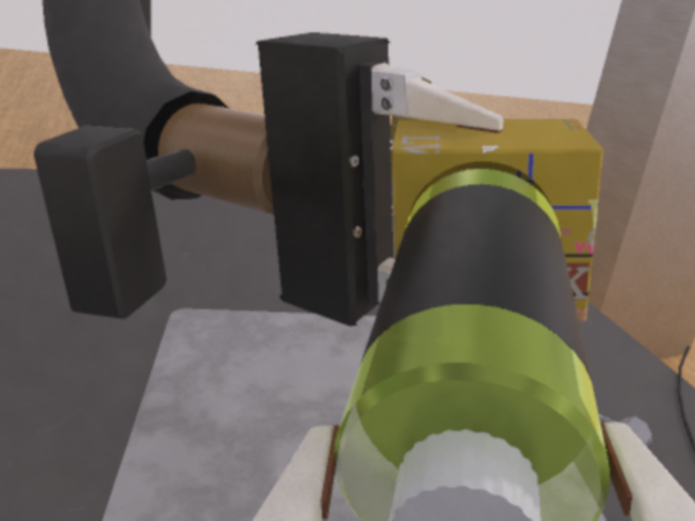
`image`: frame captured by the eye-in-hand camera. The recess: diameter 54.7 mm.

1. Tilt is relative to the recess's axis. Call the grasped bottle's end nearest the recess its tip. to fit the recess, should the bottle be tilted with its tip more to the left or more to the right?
left
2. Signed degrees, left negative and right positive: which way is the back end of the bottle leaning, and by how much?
-6°
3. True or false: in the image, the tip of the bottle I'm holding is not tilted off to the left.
True
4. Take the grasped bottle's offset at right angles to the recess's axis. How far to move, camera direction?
3.9 mm away from the camera.
